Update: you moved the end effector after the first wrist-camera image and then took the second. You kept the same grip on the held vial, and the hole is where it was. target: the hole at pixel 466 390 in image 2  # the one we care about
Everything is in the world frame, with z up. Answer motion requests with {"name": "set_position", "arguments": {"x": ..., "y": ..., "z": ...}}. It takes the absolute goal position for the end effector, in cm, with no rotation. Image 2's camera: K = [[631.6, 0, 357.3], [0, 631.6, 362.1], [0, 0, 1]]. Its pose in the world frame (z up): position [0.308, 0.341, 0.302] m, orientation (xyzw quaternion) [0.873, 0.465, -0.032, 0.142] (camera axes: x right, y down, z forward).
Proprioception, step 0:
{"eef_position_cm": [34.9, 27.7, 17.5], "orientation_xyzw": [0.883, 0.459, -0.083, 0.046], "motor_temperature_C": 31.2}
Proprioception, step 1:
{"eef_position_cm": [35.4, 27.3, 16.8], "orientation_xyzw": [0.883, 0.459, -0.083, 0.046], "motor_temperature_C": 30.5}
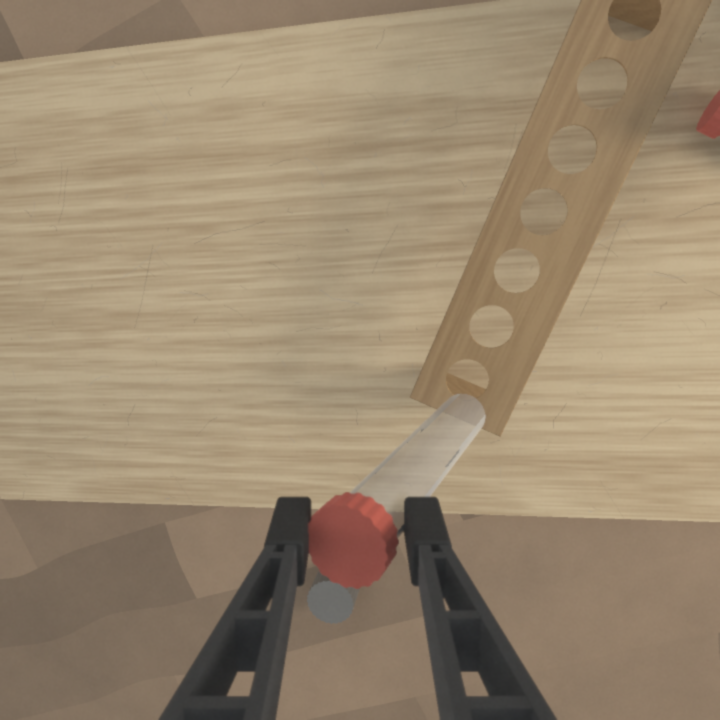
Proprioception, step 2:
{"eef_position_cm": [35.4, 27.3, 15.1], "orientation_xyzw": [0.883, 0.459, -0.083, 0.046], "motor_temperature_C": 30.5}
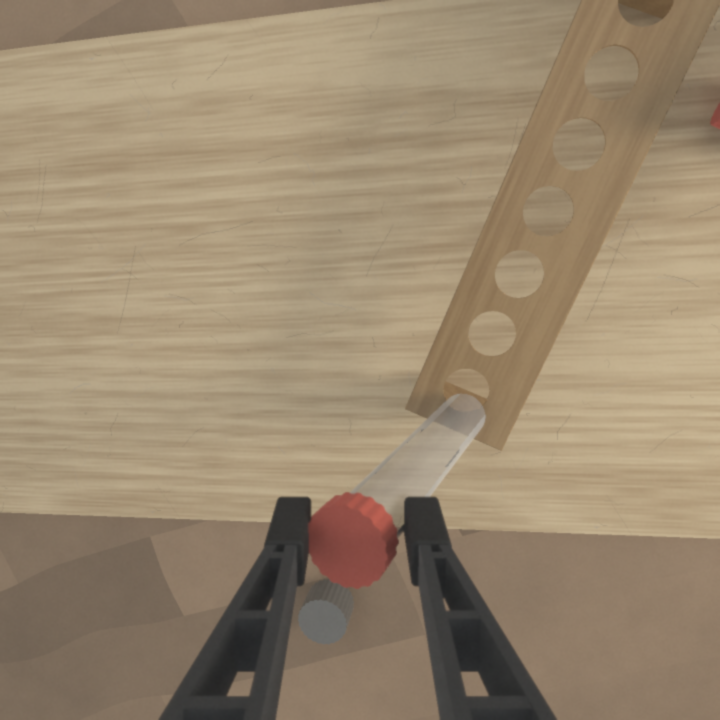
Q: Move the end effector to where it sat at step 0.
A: {"name": "set_position", "arguments": {"x": 34.9, "y": 27.7, "z": 17.5}}
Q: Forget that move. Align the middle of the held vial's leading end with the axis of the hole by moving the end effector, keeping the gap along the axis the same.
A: {"name": "set_position", "arguments": {"x": 34.7, "y": 27.8, "z": 15.1}}
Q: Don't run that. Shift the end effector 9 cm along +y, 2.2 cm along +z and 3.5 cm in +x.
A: {"name": "set_position", "arguments": {"x": 38.9, "y": 36.3, "z": 17.3}}
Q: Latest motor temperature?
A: 30.5 C
